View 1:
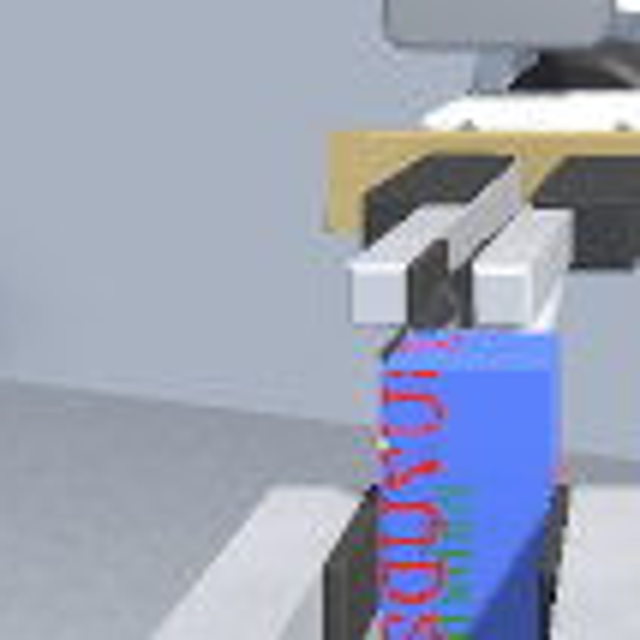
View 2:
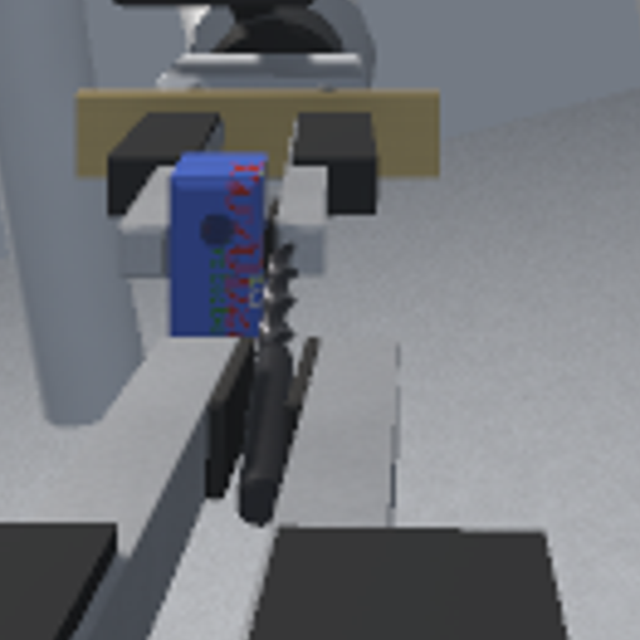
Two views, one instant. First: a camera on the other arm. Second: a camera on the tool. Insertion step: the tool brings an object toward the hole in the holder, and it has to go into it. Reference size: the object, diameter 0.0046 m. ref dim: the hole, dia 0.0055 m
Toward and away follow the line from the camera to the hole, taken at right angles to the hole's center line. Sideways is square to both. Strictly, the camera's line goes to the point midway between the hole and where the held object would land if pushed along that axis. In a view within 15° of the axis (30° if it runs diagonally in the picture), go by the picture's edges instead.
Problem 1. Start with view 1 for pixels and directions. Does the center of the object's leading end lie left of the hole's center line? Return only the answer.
yes

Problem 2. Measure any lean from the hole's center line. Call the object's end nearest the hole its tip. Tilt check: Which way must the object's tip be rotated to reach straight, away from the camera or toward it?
The tip must be rotated 1.8° away from the camera.

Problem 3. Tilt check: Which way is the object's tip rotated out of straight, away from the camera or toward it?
The tip is rotated 1.8° toward the camera.

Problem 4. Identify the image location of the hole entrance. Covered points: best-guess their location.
(483, 414)

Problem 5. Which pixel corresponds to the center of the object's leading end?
(395, 365)

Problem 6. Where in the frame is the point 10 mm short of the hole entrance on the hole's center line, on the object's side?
(493, 390)

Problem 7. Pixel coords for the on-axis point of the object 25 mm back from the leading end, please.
(425, 327)

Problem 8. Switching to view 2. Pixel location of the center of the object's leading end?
(284, 254)

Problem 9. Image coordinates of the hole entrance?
(216, 231)

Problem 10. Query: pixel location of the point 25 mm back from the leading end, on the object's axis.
(278, 316)

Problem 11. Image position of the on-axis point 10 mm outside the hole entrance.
(210, 248)

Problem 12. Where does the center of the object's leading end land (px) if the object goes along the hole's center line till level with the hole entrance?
(289, 223)

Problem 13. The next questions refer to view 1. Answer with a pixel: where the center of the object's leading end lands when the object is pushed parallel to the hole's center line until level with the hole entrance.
(366, 403)
